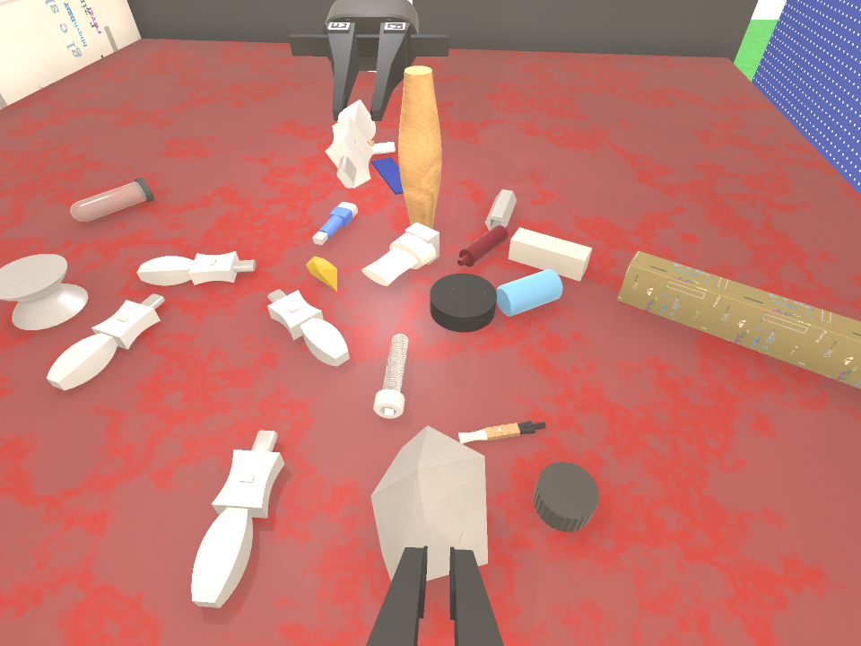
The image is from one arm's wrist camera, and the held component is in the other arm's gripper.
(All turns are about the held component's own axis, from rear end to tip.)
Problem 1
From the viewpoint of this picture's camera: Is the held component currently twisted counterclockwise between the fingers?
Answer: Yes
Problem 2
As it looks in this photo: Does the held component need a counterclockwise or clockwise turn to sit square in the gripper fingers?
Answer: Clockwise
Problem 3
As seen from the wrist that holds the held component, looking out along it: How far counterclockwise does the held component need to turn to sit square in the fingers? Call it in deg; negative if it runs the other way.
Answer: 30
